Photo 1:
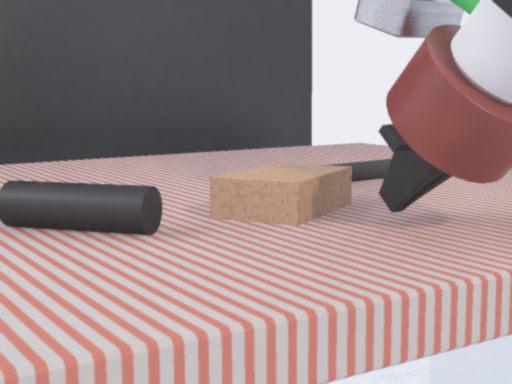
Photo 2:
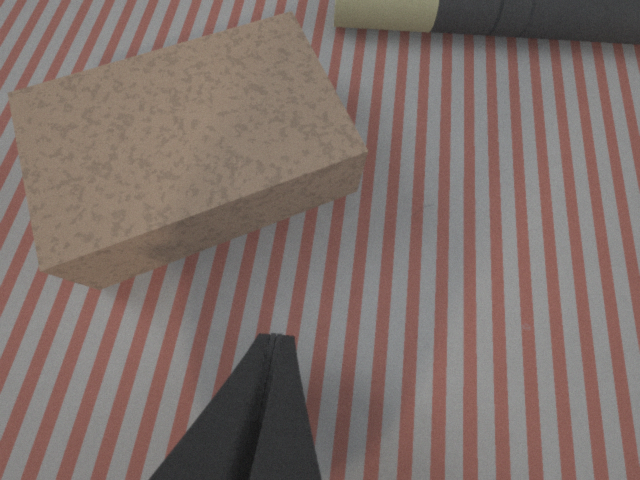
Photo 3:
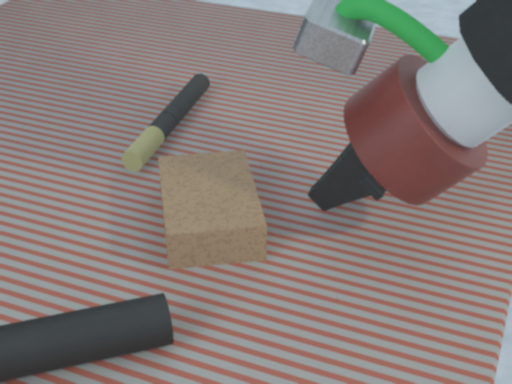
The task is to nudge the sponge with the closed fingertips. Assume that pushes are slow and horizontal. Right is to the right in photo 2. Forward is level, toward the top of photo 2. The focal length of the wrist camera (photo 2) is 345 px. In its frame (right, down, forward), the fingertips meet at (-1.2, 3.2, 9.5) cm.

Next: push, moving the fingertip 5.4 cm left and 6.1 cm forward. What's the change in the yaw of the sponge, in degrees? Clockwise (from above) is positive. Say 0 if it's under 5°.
39

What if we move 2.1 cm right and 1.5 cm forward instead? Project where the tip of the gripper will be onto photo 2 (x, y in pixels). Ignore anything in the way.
(351, 301)

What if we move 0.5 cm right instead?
(294, 355)

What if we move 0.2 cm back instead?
(277, 361)

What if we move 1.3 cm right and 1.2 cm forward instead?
(324, 311)

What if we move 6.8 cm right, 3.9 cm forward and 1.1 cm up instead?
(519, 211)
